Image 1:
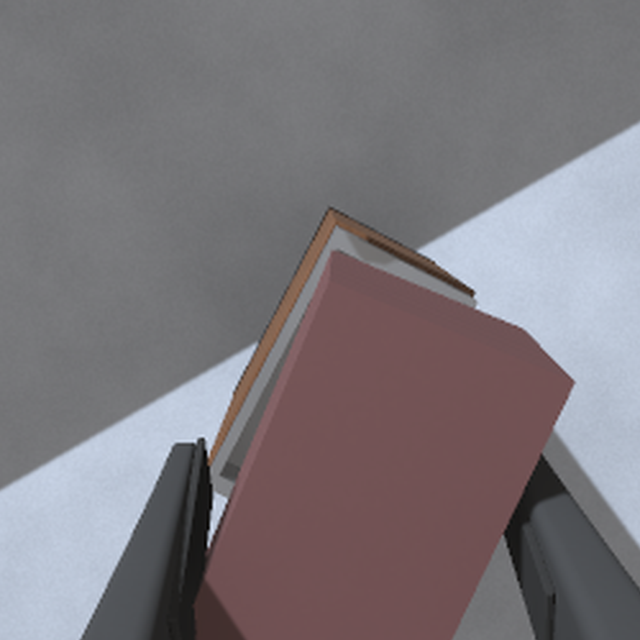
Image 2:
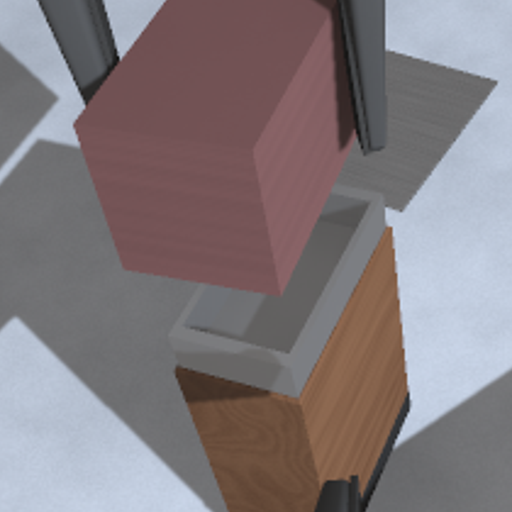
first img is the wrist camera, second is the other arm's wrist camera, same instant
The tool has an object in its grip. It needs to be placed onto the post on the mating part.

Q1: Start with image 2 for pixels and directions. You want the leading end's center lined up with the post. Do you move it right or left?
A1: Right
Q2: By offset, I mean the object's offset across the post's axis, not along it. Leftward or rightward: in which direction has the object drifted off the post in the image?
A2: Leftward
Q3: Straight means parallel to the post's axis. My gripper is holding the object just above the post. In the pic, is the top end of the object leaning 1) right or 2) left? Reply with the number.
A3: 1
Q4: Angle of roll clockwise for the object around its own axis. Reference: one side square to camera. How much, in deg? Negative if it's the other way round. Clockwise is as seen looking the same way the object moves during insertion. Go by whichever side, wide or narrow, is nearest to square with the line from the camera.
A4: 27.8
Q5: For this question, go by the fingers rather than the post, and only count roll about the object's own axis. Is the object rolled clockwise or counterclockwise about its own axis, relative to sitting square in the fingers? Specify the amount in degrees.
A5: Clockwise, 26.8 degrees
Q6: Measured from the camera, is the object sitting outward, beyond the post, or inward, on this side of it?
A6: Outward
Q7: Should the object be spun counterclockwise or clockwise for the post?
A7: Clockwise
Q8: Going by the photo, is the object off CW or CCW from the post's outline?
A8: It's off 5.0° CCW.
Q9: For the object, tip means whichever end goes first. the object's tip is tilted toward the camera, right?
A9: yes
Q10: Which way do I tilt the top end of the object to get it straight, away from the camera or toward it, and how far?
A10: Toward the camera, 2.1 degrees
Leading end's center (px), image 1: [357, 449]
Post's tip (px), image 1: [338, 395]
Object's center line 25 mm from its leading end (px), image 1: [360, 520]
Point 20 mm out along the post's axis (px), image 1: [341, 429]
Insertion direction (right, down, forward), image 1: [0.00, -0.15, 0.99]
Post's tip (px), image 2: [280, 261]
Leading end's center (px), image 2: [253, 188]
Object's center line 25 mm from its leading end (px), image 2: [228, 65]
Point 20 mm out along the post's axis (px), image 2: [262, 179]
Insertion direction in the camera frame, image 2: [0.05, 0.61, 0.79]
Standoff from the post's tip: 14.4 mm
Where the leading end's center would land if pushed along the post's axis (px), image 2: [266, 245]
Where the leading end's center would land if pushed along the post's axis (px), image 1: [353, 423]
